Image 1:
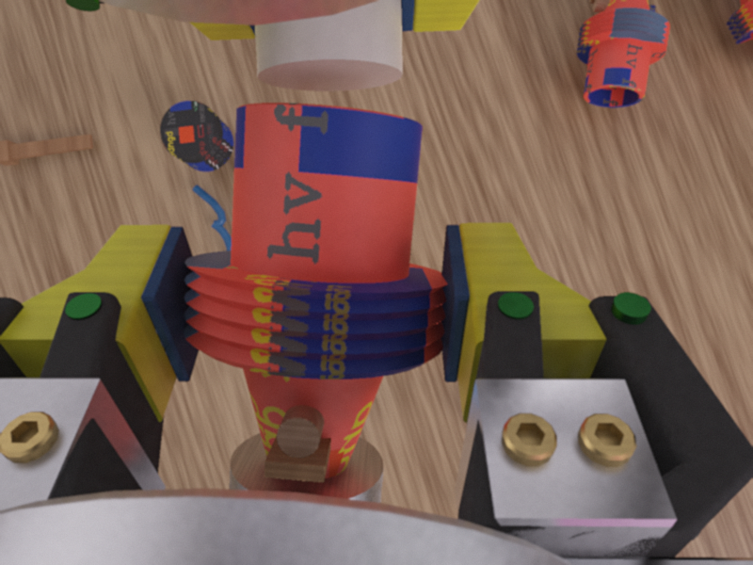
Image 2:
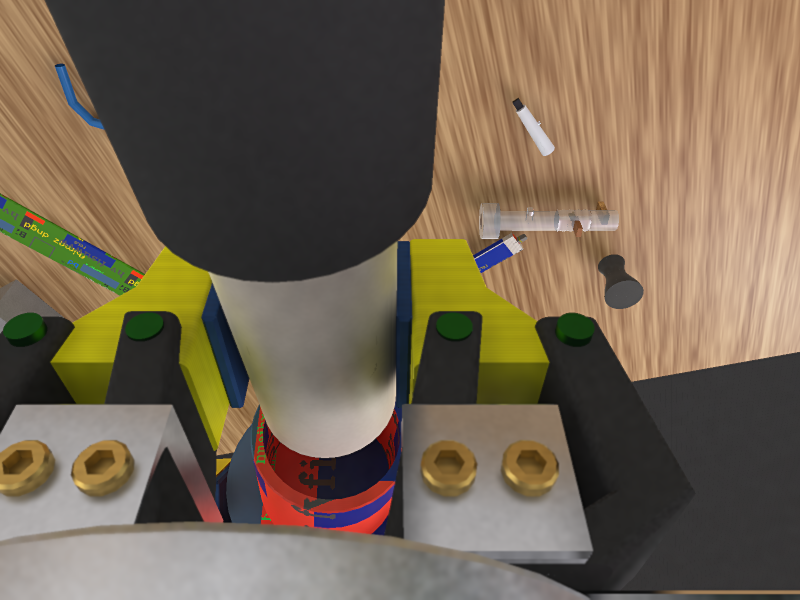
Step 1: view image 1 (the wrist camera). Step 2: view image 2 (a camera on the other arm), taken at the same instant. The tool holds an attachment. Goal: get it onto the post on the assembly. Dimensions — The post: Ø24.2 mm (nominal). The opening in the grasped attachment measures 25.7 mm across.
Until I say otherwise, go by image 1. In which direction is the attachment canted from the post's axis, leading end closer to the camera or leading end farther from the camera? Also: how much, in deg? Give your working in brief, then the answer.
If it were straight, the attachment would be seen about 82° from end-on
It's seen about 83° from end-on
Its tail end leans 83 - 82 = 1° farther from the camera, so its leading end points closer to the camera
=> closer, 1°
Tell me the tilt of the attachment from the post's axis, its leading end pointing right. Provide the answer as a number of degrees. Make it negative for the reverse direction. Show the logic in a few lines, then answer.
Leading end at [330, 118]
50 mm back along its center line: [311, 406]
If it were straight, that would be at [341, 408]
The difference has a component of 29.5 px left
At about 5.6 px/mm, that's 29.5 / 5.6 = 5.3 mm
Its tail end leans asin(5.3 / 50) = 6° that way, so its leading end points right
=> 6
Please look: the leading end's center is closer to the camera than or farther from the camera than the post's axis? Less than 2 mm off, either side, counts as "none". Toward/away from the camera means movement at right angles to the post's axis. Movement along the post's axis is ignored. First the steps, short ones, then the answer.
Image 1: leading end at [330, 118], post at [330, 77]
Image 2: leading end at [332, 431], post at [329, 394]
Let g be the gap along the axis, d the offset away from image 1's camera, and s the offset to the right in image 1
s ≈ -0.2 mm
In image 1 it looks 6.3 mm out along the axis: 0.98 g + 0.2 d = 6.3
In image 2 it looks 6.8 mm out along the axis: 0.49 g - 0.87 d + 0.09 s = 6.8
Solving: g = 7.2 mm, d = -3.8 mm
=> closer
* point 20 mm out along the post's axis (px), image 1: [334, 197]
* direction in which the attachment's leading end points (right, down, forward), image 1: [0.08, -0.98, -0.18]
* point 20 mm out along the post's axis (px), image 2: [337, 440]
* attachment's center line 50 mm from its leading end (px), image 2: [327, 512]
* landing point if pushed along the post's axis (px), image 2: [329, 413]
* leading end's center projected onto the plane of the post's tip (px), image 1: [329, 72]
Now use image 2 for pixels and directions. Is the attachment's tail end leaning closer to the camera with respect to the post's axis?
no
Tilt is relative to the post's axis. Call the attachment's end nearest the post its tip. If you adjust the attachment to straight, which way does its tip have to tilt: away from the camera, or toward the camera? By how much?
Away from the camera, 2 degrees
